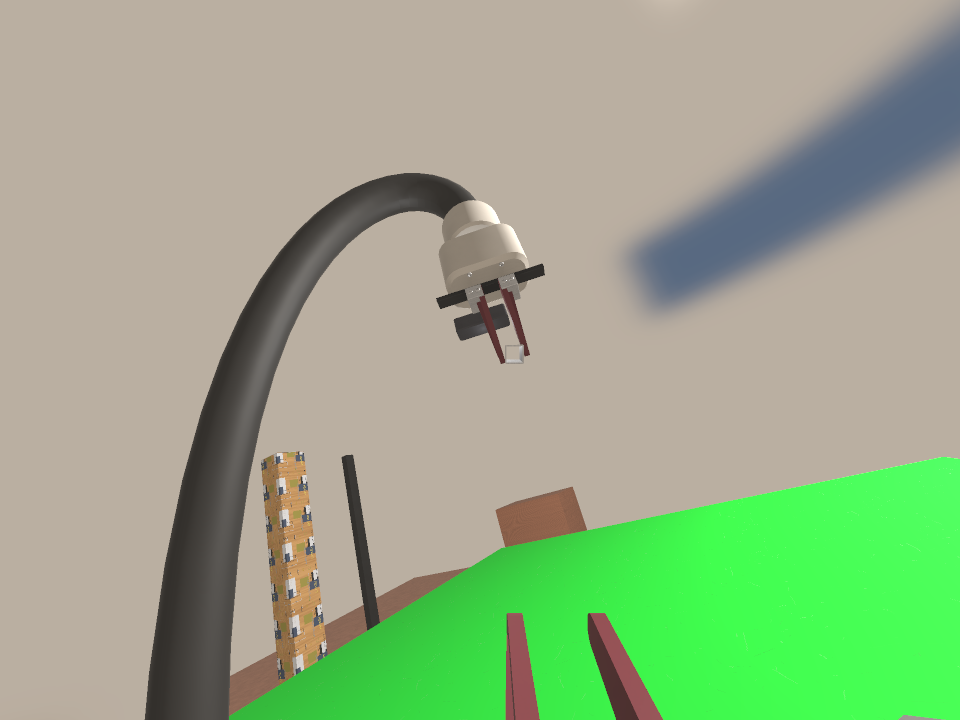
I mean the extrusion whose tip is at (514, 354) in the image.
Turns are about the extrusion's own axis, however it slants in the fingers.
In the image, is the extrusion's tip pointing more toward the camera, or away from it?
Toward
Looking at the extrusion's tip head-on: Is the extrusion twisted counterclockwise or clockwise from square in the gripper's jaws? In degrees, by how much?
Clockwise, 17 deg
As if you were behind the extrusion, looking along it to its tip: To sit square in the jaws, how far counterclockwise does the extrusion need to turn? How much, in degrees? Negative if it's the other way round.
-17
